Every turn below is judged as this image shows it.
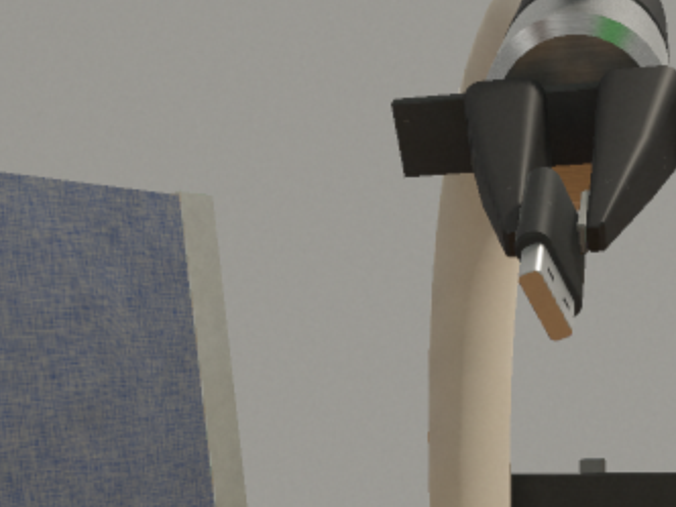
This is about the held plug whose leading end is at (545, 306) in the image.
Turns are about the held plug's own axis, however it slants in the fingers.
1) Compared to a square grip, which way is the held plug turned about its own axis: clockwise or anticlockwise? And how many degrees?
Anticlockwise, 19°

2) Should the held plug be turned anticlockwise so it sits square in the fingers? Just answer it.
No
